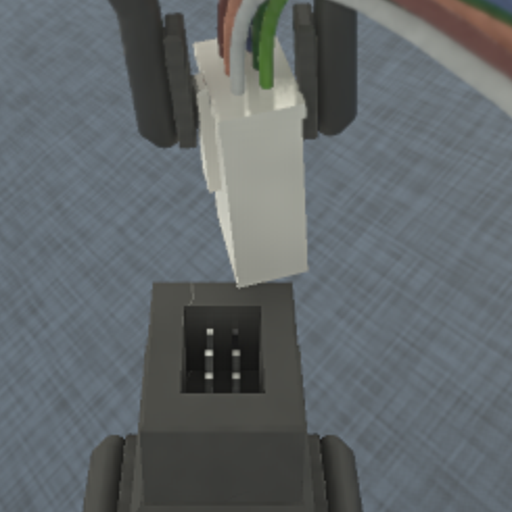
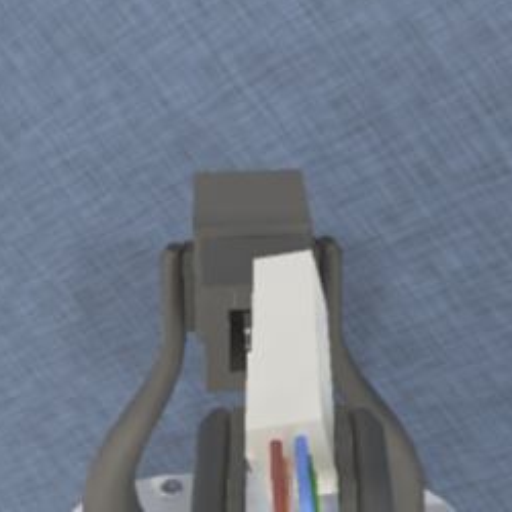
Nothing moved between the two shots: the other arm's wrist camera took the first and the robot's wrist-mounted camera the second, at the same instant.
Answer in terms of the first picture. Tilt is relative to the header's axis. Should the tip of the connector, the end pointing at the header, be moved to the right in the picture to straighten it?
No
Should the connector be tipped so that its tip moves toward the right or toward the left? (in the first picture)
Its tip should move toward the left.
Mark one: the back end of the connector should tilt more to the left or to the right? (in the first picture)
right
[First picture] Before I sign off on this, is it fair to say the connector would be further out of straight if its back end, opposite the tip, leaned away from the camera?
No
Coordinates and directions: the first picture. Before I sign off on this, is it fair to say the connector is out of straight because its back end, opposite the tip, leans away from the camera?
No
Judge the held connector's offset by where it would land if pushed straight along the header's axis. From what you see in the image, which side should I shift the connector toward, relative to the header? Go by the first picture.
The left
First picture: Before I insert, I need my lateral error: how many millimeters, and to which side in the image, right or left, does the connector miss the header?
4.4 mm, right
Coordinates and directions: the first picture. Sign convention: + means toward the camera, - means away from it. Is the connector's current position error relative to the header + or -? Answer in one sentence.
The error is -.
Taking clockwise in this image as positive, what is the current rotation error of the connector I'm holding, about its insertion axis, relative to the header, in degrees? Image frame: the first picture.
-12°
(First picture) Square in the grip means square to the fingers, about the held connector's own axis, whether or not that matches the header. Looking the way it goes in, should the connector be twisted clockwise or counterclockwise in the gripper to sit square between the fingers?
It should be twisted clockwise in the gripper.
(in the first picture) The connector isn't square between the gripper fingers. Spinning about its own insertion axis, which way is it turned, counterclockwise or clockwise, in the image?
counterclockwise
